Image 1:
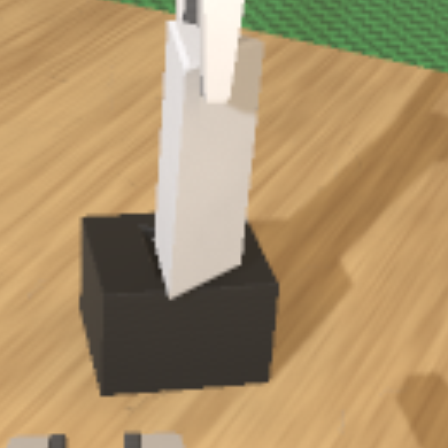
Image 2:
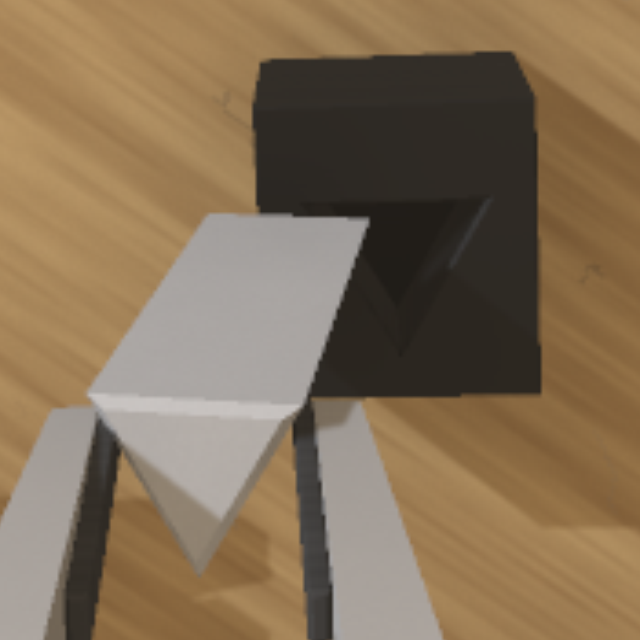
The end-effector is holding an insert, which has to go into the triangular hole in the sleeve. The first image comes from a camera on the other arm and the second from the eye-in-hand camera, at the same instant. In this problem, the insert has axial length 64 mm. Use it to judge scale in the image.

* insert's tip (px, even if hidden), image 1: (187, 271)
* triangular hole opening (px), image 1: (176, 248)
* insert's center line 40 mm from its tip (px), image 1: (199, 131)
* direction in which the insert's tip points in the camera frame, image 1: [-0.03, 0.85, 0.53]
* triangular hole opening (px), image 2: (398, 253)
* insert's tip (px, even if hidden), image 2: (290, 258)
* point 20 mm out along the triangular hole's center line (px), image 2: (404, 306)
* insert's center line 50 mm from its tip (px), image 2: (219, 409)
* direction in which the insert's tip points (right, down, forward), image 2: [0.20, -0.17, 0.97]
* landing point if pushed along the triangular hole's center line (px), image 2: (290, 252)
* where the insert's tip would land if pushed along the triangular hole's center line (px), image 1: (187, 280)
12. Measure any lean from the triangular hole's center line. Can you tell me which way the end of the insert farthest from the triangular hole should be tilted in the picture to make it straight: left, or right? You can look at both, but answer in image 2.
Right
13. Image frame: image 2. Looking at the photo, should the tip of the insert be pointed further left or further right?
It should be pointed further left.
